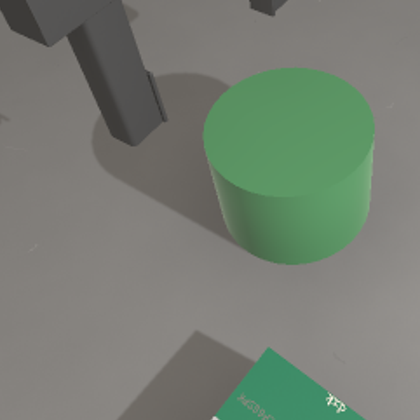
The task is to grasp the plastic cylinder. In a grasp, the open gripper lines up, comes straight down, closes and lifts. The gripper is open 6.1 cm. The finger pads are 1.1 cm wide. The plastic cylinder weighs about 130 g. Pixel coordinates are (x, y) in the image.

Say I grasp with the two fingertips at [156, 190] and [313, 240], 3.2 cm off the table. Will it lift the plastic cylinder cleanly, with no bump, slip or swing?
No.
